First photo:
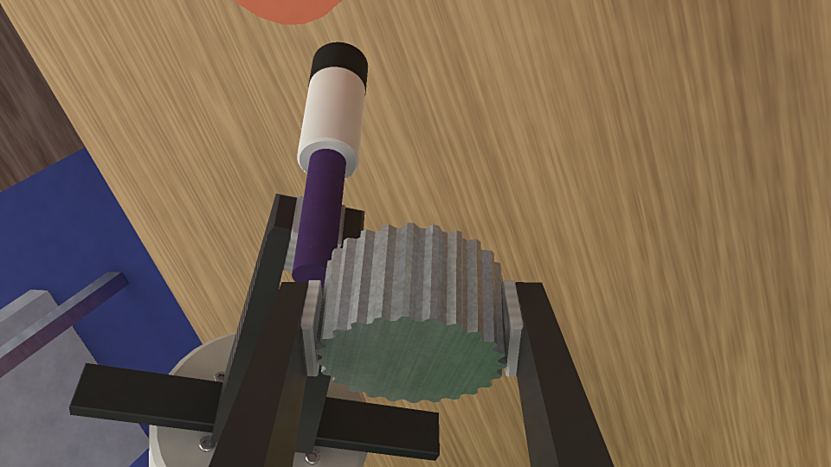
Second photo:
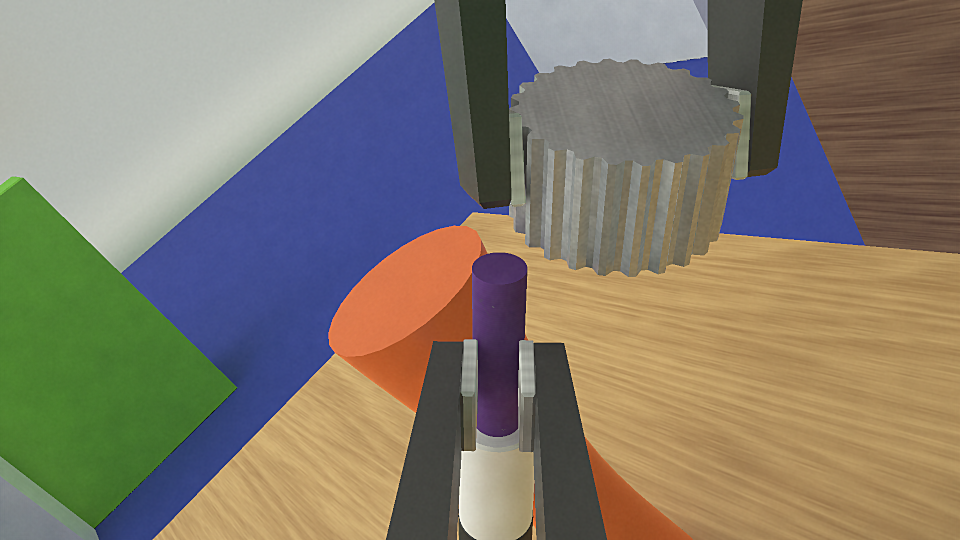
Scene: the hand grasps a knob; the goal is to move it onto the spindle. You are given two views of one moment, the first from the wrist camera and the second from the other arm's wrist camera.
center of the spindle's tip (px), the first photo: [312, 276]
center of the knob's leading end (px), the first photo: [414, 276]
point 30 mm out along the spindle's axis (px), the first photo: [295, 408]
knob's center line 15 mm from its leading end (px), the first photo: [411, 342]
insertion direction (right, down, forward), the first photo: [0.01, -0.77, 0.63]
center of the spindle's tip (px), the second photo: [499, 267]
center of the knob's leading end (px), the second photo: [613, 211]
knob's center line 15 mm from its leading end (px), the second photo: [621, 132]
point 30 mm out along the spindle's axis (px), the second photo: [502, 91]
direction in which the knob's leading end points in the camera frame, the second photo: [0.02, 0.78, 0.62]
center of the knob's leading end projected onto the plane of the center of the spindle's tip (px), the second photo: [611, 230]
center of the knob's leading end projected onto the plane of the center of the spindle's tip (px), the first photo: [414, 261]
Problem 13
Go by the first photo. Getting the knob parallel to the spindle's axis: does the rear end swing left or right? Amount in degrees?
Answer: right, 1.4 degrees
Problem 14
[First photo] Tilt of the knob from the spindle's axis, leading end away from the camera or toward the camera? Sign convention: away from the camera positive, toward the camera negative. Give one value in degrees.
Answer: -2.6
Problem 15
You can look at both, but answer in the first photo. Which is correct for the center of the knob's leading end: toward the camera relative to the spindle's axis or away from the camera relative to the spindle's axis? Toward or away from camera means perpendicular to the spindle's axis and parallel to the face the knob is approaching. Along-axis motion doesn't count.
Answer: toward
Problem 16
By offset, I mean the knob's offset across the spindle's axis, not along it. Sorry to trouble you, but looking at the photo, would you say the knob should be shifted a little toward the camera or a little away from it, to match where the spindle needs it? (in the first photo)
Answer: away
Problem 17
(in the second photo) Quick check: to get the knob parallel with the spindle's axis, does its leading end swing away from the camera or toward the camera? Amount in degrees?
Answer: toward, 2.9 degrees
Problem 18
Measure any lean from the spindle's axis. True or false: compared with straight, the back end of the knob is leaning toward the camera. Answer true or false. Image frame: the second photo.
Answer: true
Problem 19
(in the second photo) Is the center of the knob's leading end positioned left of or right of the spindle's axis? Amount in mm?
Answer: right, 18.0 mm
